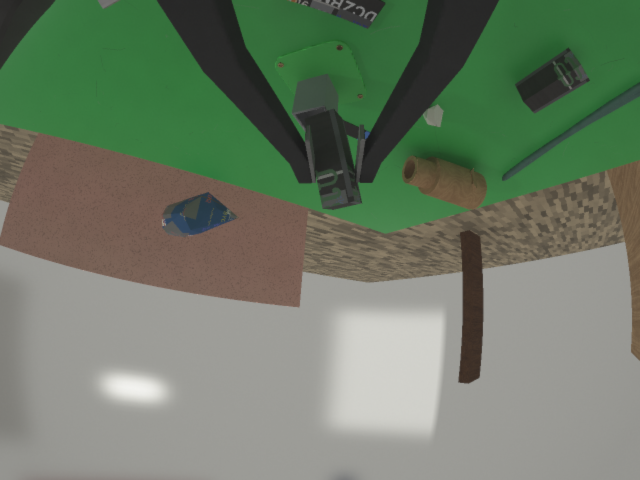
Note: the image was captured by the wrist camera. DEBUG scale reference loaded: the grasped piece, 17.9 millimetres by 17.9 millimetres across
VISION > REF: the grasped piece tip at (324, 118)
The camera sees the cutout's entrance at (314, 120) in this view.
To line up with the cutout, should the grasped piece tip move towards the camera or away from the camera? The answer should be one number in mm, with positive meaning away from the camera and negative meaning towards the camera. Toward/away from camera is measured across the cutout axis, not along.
12.1

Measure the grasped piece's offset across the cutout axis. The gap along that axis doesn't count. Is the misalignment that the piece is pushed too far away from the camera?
No

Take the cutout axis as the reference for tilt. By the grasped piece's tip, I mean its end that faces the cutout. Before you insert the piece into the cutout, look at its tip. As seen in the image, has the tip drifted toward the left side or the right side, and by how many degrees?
The left side, 16 degrees

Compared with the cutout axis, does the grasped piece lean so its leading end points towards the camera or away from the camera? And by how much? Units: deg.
Towards, 15 deg

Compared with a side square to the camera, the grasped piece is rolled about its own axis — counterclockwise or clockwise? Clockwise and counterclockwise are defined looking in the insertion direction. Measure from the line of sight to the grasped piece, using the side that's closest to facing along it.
Counterclockwise

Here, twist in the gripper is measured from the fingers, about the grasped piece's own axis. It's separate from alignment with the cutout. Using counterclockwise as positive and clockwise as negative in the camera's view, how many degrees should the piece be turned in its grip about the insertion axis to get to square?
-18°

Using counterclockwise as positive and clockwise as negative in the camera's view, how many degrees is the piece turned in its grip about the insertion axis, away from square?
+18°

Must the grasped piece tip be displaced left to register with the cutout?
Yes

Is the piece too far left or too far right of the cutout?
right

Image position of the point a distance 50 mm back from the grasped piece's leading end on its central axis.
(342, 200)

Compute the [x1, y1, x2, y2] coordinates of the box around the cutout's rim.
[295, 108, 333, 131]

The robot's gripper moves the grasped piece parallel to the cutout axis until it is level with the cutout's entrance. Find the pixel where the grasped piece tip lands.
(325, 109)

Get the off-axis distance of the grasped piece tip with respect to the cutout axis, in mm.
13.4 mm
